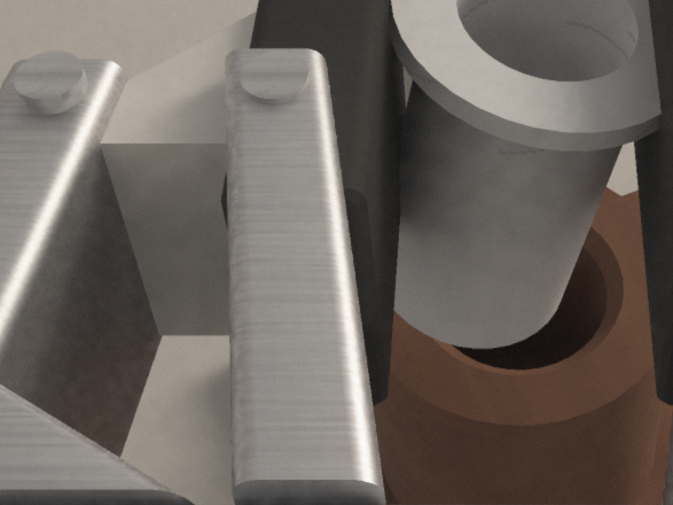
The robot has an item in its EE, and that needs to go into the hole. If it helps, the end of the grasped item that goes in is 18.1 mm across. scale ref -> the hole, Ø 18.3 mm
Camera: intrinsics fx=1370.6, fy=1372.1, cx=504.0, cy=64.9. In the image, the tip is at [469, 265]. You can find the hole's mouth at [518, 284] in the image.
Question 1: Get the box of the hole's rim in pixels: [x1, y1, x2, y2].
[428, 214, 607, 360]
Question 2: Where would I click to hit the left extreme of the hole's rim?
[428, 284]
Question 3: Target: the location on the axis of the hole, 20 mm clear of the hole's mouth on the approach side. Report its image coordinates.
[519, 153]
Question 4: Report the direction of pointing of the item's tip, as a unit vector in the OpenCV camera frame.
[-0.20, 0.70, 0.68]
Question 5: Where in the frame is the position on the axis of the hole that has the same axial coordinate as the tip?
[519, 215]
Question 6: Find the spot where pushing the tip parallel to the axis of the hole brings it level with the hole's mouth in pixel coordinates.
[471, 333]
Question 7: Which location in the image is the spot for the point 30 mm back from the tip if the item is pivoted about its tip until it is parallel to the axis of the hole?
[462, 30]
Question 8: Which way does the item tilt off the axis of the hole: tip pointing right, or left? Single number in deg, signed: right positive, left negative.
-12
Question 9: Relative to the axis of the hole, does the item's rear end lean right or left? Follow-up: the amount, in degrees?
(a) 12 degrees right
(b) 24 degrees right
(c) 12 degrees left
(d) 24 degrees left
a
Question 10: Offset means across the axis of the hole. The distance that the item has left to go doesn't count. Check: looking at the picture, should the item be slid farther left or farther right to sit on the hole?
Farther right
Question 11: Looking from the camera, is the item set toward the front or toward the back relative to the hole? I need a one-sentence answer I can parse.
It is set toward the front.
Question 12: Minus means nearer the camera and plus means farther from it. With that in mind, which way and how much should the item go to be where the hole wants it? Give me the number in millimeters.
+5.9 mm
